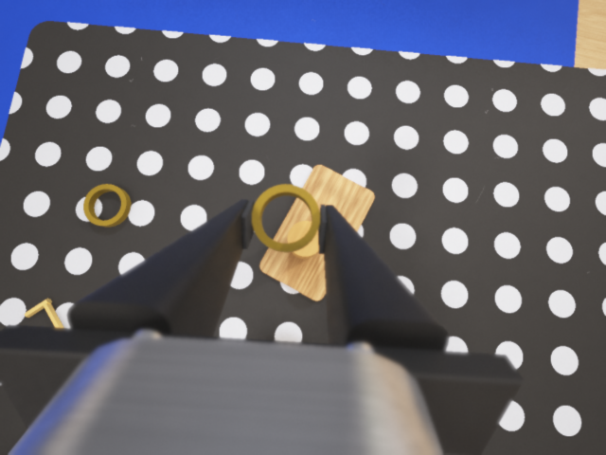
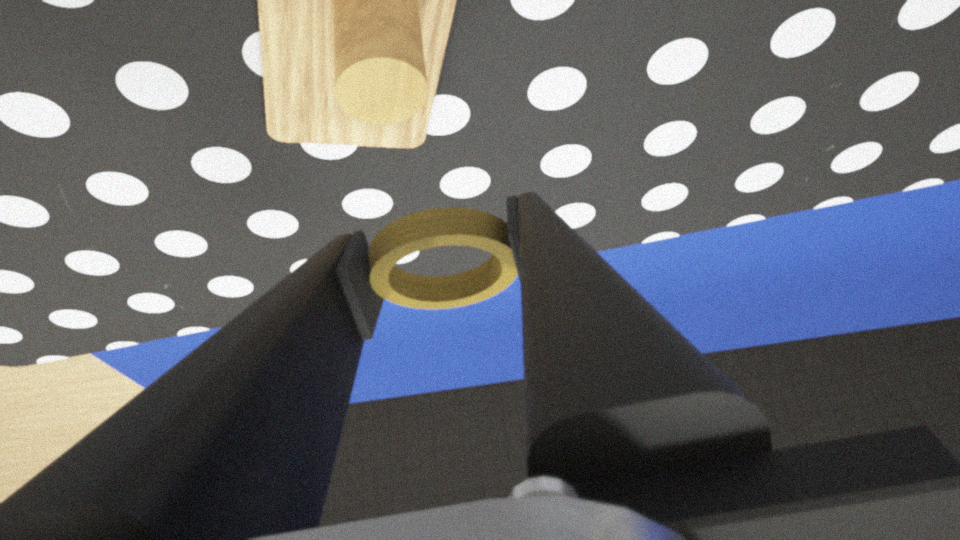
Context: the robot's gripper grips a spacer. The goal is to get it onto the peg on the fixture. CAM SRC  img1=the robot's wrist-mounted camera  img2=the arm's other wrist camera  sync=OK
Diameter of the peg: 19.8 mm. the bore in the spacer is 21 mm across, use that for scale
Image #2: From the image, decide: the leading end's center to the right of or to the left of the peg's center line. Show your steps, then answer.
Leading end at (442, 248), peg at (382, 93)
Gap along the axis ≈ 40.1 mm
Pushed straight on, it lands at (425, 91)
Its miss has a component of 43.3 px to the right
Scale that way ≈ 4.65 px/mm
Offset = 43.3 / 4.65 = 9.3 mm
Answer: Right

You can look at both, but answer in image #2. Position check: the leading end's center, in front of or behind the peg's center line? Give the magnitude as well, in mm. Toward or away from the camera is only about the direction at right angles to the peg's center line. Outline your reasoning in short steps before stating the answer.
Leading end at (442, 248), peg at (382, 93)
Gap along the axis ≈ 40.1 mm
Pushed straight on, it lands at (425, 91)
Its miss has a component of 1.3 px away from the viewer
Scale that way ≈ 3.36 px/mm
Offset = 1.3 / 3.36 = 0.4 mm
Answer: 0.4 mm behind

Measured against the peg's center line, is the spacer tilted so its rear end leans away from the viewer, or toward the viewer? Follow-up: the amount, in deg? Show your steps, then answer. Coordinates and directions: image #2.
Leading end at (442, 248)
10 mm back along its center line: (448, 295)
If it were straight, that would be at (448, 295)
The difference has a component of 0.0 px toward the viewer
At about 2.54 px/mm, that's 0.0 / 2.54 = 0.0 mm
Its rear end leans asin(0.0 / 10) = 0° that way
Answer: 0°
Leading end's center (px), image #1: (286, 219)
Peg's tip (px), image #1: (305, 238)
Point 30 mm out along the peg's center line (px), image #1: (306, 230)
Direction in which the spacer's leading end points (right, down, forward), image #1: [-0.01, 0.15, 0.99]
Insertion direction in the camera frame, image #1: [-0.01, 0.15, 0.99]
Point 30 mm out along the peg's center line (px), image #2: (389, 207)
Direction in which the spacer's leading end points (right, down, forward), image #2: [-0.12, -0.87, 0.49]
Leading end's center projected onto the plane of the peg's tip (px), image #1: (289, 232)
